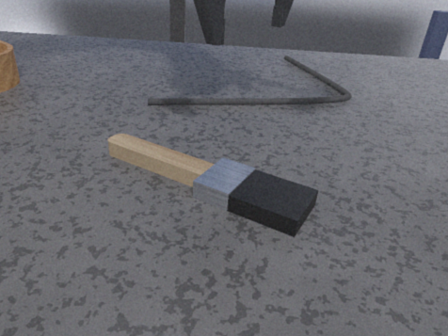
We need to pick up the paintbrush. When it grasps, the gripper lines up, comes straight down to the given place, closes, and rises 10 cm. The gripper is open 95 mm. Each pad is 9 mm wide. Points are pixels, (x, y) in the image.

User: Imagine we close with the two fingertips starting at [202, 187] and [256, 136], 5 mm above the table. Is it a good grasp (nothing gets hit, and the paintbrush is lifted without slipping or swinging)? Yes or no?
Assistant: No
